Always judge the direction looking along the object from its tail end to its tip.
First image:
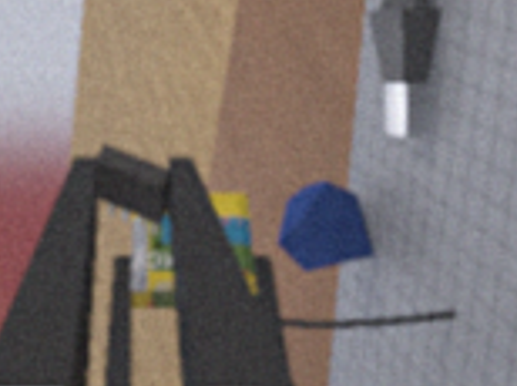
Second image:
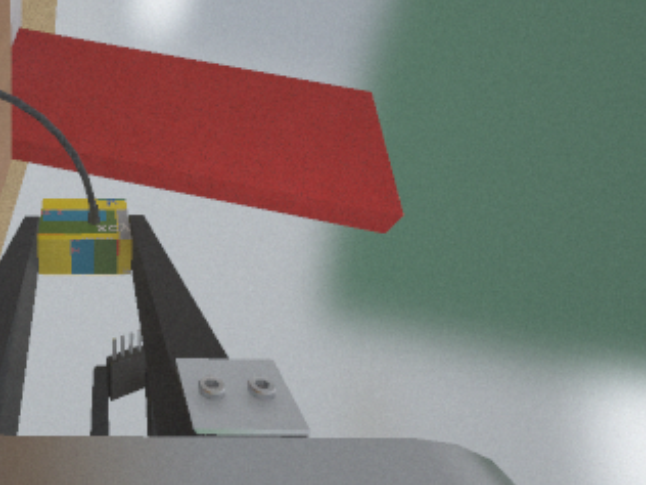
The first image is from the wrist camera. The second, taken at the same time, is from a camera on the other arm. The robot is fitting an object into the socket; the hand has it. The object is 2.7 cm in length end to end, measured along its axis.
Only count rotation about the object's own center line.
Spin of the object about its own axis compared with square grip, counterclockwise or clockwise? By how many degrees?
clockwise, 24 degrees
